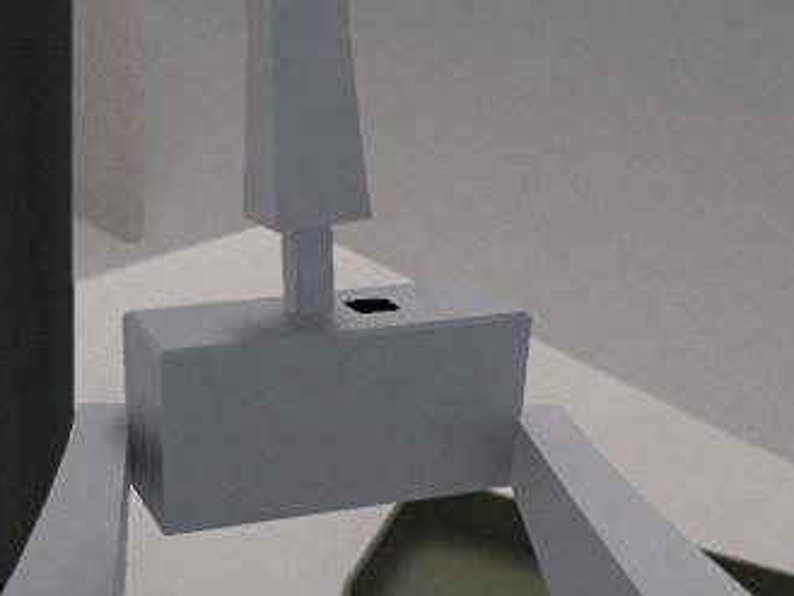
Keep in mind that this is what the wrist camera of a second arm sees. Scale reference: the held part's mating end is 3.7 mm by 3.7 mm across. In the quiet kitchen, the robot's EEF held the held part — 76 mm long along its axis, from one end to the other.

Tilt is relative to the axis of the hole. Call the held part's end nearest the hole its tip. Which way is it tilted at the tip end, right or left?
right
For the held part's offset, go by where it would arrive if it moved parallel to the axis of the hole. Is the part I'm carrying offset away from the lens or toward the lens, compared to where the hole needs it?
It's offset toward the lens.
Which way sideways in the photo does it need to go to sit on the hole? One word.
right
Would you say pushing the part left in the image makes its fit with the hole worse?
Yes
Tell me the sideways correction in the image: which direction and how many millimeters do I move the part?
Right, 5.3 mm
